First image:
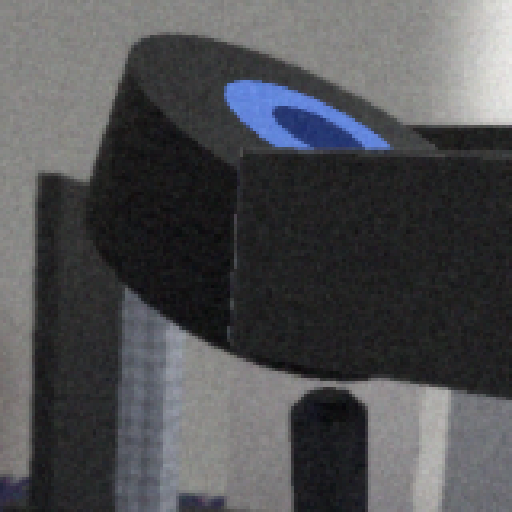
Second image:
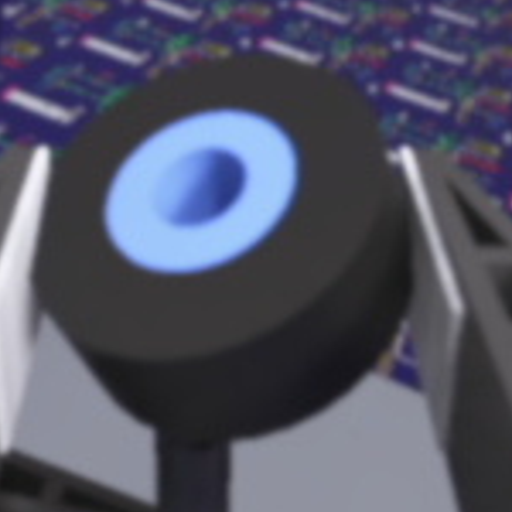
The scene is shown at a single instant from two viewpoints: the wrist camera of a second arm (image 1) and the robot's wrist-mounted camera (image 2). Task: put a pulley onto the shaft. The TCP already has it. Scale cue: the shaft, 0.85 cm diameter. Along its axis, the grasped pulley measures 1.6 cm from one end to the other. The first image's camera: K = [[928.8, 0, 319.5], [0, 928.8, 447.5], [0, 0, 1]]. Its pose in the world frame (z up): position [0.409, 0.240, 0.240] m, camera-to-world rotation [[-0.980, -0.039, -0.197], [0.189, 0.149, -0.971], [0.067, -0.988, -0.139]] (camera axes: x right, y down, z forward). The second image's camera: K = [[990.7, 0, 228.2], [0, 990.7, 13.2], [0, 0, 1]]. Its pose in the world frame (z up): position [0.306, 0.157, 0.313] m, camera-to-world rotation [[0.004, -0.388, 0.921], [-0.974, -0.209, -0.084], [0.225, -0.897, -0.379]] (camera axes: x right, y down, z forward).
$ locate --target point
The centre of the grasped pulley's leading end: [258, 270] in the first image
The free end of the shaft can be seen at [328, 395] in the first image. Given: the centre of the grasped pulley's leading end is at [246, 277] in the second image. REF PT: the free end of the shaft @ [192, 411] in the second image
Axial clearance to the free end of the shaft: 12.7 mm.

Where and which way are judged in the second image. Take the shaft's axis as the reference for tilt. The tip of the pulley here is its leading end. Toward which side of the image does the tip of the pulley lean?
Right
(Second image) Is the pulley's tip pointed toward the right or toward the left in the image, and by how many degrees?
Toward the right, 18°
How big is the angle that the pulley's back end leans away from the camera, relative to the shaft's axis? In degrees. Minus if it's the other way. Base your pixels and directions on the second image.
-24
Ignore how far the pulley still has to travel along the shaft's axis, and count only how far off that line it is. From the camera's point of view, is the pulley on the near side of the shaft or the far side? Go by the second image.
The far side.
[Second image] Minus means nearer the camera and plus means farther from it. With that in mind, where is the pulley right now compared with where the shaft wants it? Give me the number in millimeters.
+6.2 mm
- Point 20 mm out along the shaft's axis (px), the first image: [324, 204]
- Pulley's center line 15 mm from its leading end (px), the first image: [316, 143]
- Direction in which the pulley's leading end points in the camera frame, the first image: [-0.41, 0.73, 0.55]
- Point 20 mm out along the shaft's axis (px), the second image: [191, 245]
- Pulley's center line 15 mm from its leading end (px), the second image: [202, 192]
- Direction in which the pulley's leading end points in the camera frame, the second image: [0.31, 0.74, 0.60]
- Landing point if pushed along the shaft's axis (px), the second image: [245, 376]
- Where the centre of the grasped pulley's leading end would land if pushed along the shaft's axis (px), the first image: [263, 383]
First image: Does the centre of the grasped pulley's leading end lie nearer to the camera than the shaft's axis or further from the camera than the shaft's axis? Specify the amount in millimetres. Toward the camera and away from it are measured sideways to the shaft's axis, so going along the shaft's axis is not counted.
Further, 4.9 mm
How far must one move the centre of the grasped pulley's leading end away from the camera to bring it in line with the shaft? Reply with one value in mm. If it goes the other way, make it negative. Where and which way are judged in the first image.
-4.9
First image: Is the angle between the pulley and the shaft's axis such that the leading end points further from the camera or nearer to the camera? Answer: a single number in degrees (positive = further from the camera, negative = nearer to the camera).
16
